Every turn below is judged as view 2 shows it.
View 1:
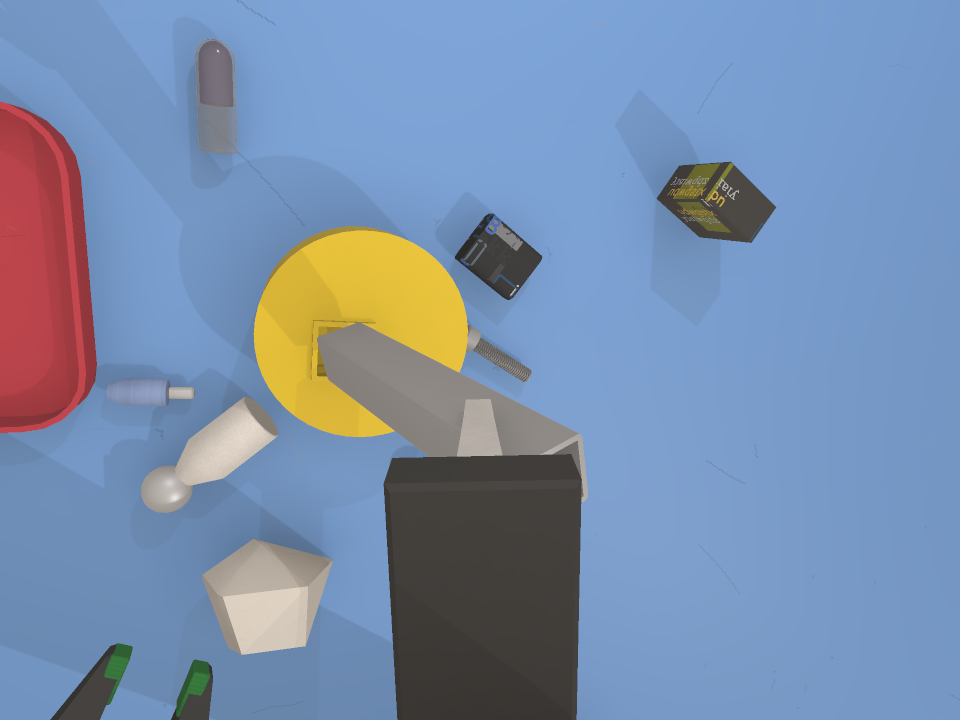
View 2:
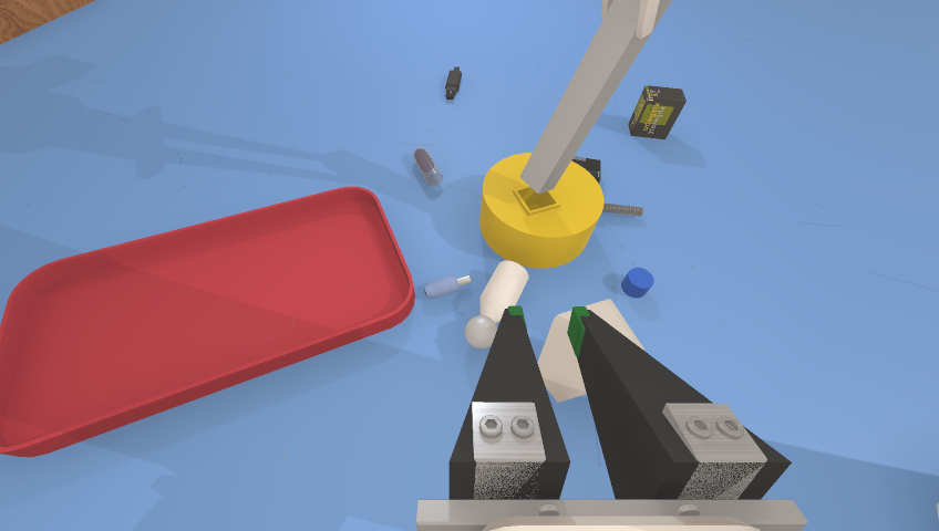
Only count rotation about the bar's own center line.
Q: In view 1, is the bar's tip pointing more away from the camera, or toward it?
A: away

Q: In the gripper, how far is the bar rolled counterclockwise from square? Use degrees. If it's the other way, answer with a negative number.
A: 13
